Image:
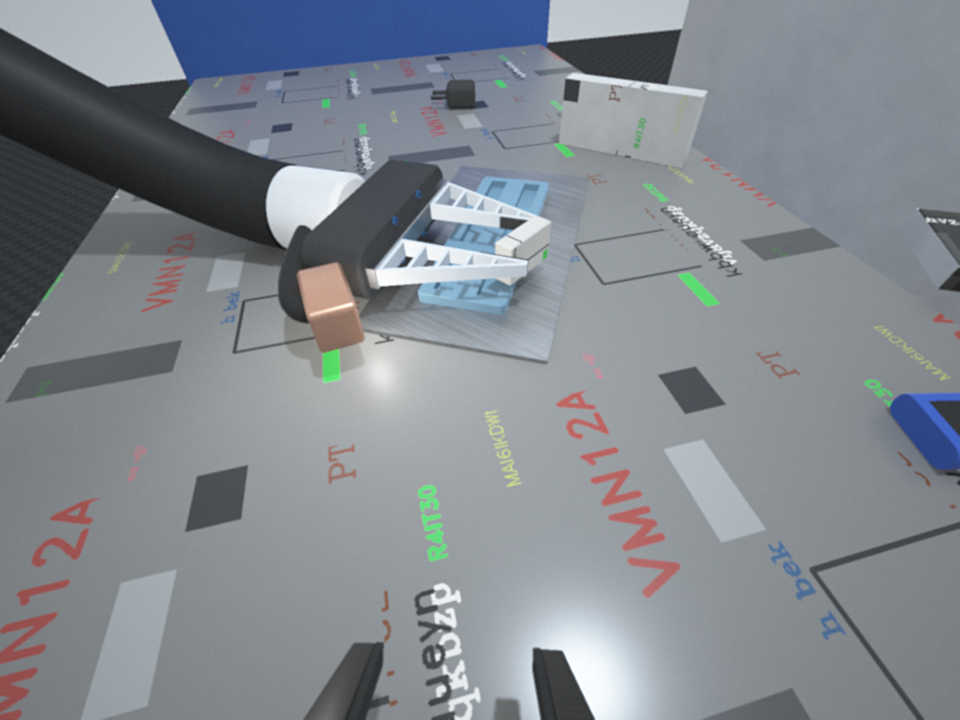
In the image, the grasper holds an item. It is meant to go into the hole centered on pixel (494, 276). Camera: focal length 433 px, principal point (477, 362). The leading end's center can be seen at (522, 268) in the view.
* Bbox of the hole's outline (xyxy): [476, 257, 511, 298]
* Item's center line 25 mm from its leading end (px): (524, 232)
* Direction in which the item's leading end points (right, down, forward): [0.03, 0.68, 0.74]
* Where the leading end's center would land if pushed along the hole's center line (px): (521, 270)
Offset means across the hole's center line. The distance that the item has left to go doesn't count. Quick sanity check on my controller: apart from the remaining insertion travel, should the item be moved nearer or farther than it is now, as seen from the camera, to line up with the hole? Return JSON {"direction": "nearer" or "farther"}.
{"direction": "nearer"}
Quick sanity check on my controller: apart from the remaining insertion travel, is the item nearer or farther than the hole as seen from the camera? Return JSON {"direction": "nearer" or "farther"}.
{"direction": "farther"}
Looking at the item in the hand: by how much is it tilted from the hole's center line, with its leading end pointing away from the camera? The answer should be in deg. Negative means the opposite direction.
0
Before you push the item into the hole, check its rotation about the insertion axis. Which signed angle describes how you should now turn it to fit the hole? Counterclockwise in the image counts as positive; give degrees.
+26°
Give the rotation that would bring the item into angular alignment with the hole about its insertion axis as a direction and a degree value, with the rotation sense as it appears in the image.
anticlockwise 26 deg
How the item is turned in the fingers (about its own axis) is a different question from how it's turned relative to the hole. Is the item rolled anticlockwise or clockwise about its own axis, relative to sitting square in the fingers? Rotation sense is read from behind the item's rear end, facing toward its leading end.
Clockwise
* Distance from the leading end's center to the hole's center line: 18.6 mm
